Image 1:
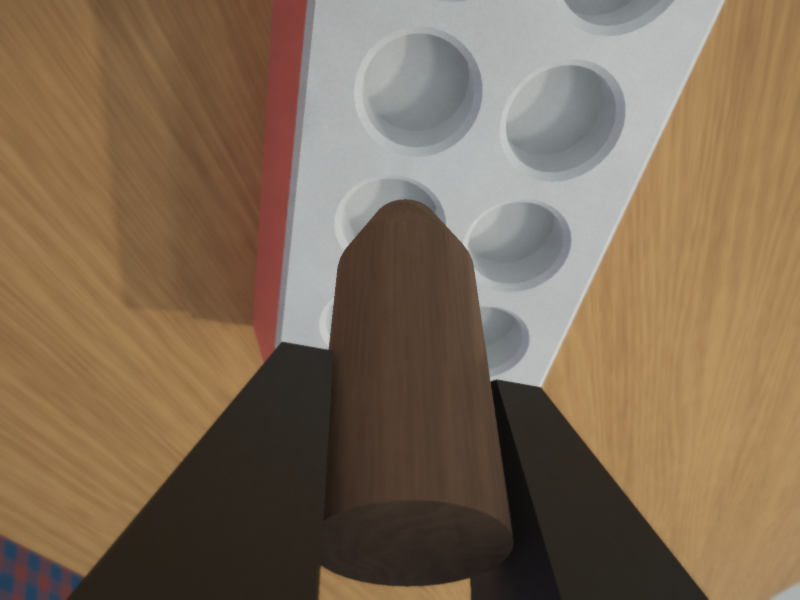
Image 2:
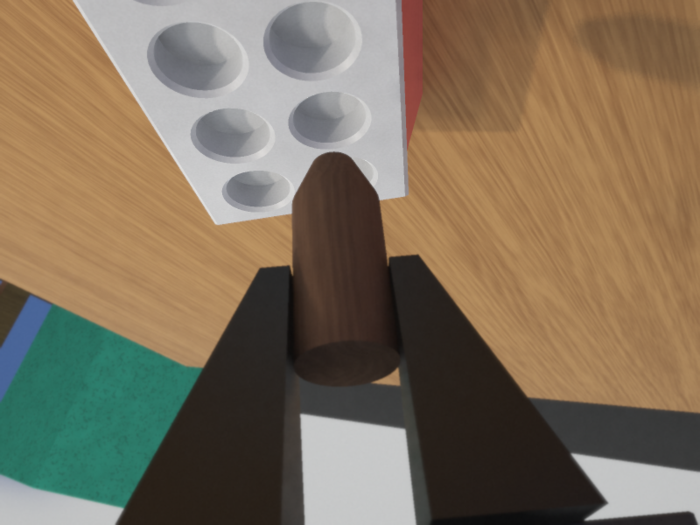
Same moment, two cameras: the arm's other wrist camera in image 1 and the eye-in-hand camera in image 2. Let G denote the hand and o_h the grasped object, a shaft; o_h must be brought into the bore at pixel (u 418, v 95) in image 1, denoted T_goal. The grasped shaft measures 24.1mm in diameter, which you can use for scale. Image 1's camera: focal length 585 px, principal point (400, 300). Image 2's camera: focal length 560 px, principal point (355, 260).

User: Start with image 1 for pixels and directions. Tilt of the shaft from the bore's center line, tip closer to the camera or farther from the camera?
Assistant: closer
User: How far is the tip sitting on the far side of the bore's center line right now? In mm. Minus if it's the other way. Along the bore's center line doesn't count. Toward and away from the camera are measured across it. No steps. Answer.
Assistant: 15.0
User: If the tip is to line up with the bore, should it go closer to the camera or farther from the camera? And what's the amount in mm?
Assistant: closer, 15.0 mm
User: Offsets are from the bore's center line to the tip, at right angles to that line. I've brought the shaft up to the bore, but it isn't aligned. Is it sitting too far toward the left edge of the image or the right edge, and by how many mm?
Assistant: The left edge, 4.6 mm
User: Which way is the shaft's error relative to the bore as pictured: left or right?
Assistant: Left
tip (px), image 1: (404, 226)
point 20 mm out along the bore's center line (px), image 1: (422, 128)
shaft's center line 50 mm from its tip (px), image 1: (408, 457)
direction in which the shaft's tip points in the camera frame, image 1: [0.00, -0.70, 0.71]
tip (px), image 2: (333, 167)
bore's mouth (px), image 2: (330, 122)
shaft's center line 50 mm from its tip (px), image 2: (344, 318)
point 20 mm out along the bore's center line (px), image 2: (335, 169)
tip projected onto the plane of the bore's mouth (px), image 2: (324, 88)
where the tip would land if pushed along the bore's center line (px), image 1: (402, 161)
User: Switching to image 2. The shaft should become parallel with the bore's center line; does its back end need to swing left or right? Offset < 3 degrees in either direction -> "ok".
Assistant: ok
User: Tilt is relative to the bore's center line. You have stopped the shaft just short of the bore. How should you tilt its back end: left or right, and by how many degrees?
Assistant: Right, 2°
